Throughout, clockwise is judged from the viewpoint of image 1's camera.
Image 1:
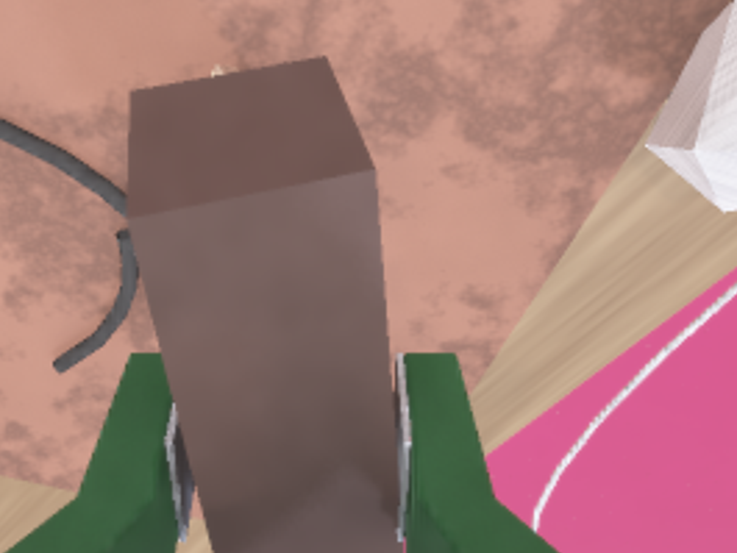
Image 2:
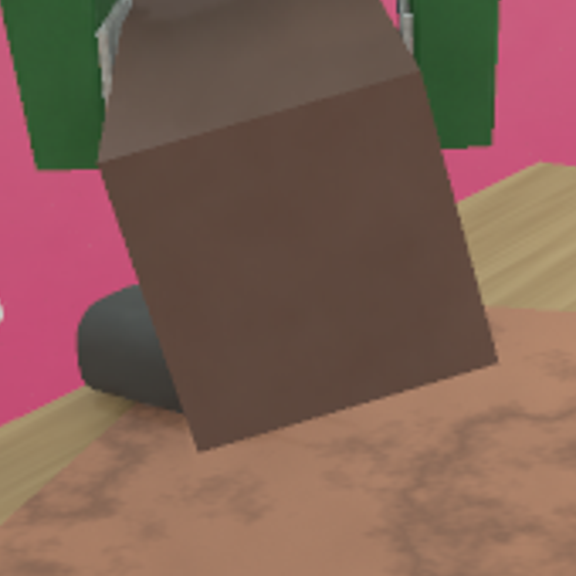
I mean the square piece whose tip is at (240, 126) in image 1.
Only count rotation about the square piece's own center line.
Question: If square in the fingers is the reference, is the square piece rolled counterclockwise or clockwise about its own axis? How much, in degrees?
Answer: Counterclockwise, 12.1°
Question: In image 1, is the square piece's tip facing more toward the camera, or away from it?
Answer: Toward
